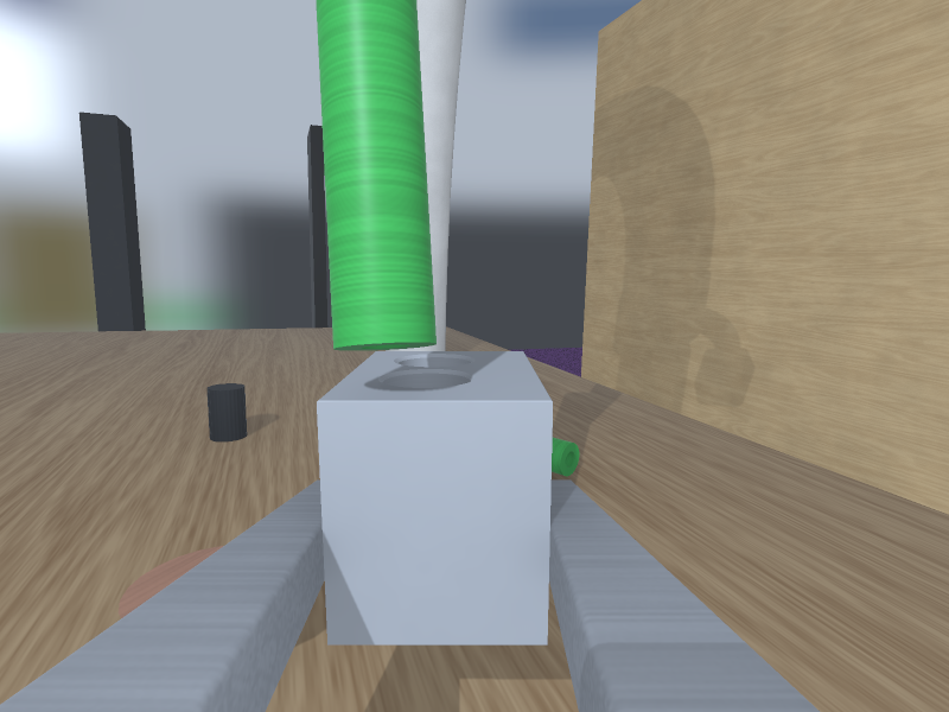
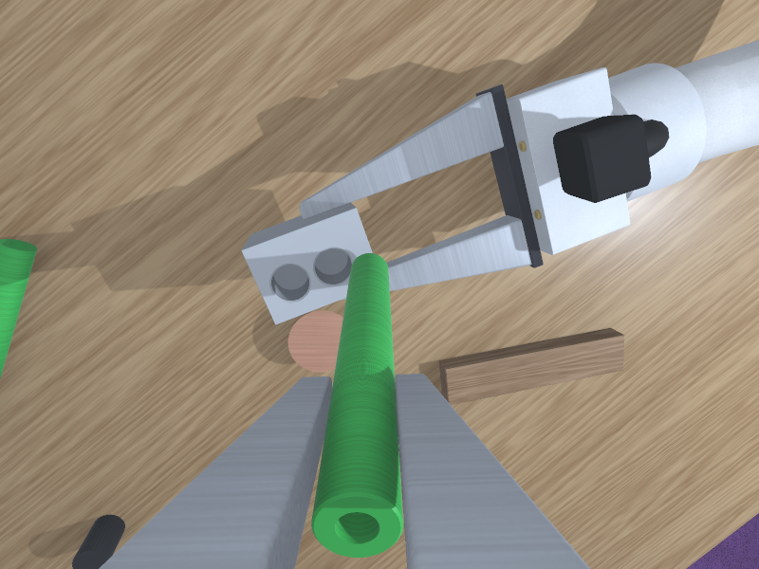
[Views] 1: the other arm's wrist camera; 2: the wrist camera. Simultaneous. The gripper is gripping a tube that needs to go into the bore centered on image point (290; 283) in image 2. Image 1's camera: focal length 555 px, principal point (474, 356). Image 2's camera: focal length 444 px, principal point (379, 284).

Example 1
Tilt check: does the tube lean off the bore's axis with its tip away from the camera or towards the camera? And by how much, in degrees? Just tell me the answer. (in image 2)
5 degrees towards
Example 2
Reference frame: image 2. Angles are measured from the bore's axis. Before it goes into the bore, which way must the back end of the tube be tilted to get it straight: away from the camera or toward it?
The back end must be tilted 5° toward the camera.
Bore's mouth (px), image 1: (434, 359)
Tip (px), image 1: (385, 346)
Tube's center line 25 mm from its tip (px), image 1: (377, 195)
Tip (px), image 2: (369, 270)
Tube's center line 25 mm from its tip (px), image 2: (368, 294)
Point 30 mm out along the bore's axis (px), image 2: (289, 304)
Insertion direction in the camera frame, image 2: [-0.17, -0.28, 0.95]
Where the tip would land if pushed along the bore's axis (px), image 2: (367, 266)
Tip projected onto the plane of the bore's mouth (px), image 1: (387, 394)
